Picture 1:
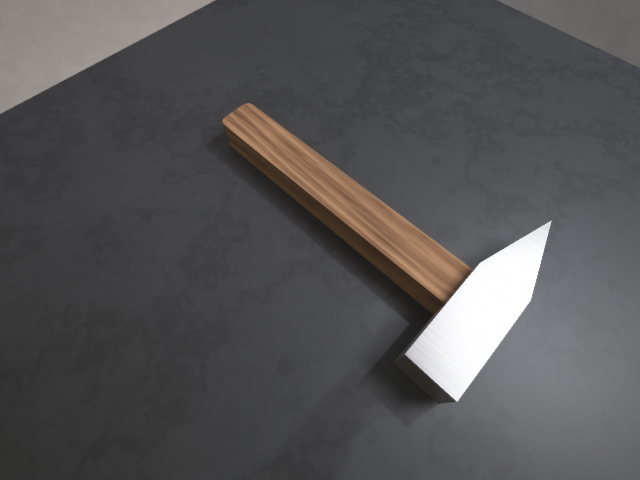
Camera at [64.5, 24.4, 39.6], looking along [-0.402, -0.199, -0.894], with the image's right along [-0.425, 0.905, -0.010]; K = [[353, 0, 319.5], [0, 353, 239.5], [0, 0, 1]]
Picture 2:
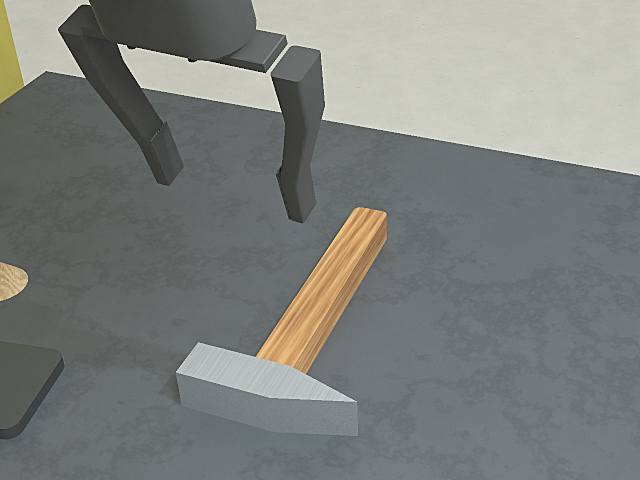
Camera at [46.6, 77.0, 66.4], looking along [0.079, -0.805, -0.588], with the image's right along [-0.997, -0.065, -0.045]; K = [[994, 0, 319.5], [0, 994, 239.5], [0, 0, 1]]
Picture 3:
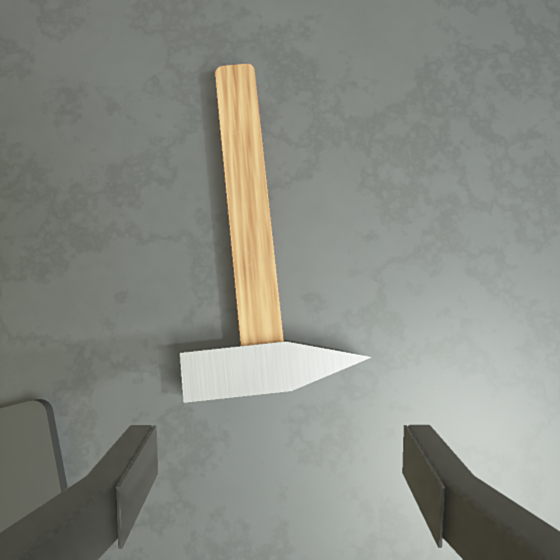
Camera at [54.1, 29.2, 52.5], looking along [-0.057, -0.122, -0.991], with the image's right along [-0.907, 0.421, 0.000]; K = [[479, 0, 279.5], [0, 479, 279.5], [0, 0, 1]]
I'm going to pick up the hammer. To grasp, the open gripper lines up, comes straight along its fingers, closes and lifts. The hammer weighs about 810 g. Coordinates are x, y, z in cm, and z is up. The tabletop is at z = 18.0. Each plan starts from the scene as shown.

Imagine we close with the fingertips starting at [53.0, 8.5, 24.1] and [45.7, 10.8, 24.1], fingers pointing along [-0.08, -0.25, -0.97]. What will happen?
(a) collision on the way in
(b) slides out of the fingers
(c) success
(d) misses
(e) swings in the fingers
d

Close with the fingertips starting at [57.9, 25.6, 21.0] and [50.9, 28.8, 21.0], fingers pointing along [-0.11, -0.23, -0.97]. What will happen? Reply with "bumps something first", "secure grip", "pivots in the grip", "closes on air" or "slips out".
closes on air
